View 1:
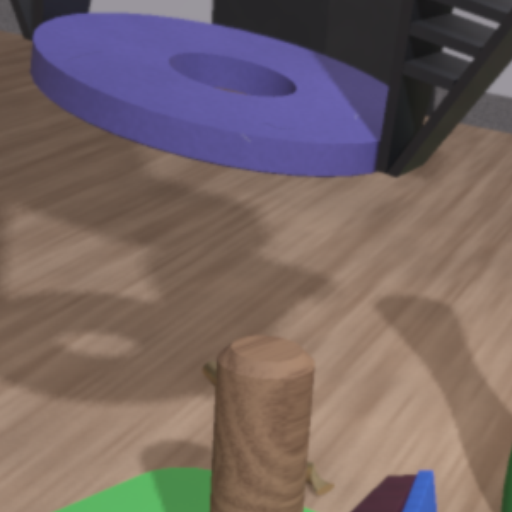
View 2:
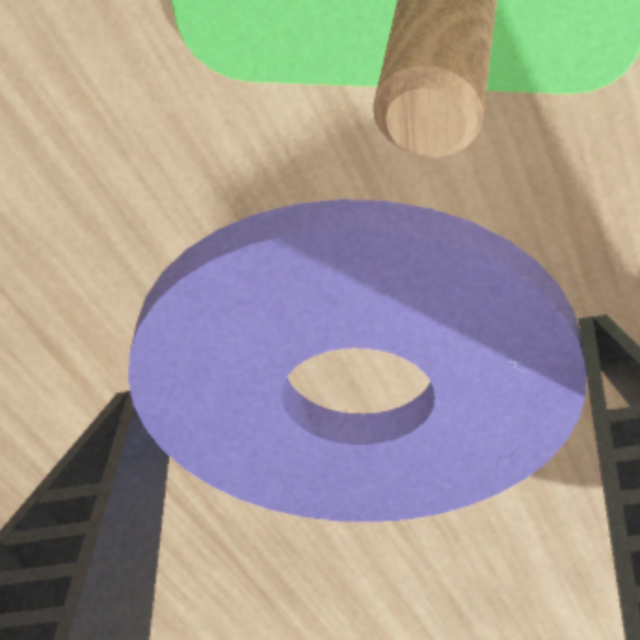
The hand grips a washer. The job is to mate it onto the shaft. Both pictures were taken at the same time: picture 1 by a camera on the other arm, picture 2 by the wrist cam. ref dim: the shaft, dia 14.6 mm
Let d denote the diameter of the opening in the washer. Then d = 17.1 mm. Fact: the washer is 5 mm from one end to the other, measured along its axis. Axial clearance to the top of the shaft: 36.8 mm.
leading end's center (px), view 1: (228, 107)
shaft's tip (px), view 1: (267, 348)
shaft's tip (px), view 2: (426, 122)
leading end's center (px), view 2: (359, 367)
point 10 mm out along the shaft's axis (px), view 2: (417, 171)
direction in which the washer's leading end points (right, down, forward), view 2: [0.00, -0.75, 0.66]
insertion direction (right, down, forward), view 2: [0.12, -0.75, 0.64]
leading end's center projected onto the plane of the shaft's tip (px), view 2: (399, 162)
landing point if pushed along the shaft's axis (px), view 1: (217, 351)
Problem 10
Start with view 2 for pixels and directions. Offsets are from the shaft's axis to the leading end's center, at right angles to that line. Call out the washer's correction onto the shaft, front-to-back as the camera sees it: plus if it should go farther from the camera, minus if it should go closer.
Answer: -7.3 mm
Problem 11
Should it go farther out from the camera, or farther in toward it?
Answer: Farther in toward the camera, 7.3 mm.
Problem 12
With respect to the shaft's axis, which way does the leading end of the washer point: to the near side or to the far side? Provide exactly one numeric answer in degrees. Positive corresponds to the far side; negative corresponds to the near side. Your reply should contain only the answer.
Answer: 1
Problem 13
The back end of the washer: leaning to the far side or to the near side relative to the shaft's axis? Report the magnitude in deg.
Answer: near side, 1°
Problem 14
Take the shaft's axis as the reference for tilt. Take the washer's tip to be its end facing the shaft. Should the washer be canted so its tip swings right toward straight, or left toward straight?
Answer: Right
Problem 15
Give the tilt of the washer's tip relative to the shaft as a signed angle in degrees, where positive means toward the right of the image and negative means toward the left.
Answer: -7°
